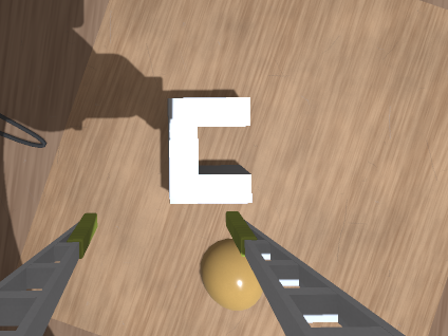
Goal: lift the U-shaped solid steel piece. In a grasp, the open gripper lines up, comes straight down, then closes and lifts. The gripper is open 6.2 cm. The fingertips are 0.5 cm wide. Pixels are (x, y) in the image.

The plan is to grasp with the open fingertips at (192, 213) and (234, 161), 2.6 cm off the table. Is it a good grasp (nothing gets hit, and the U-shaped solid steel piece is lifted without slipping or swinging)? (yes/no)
no
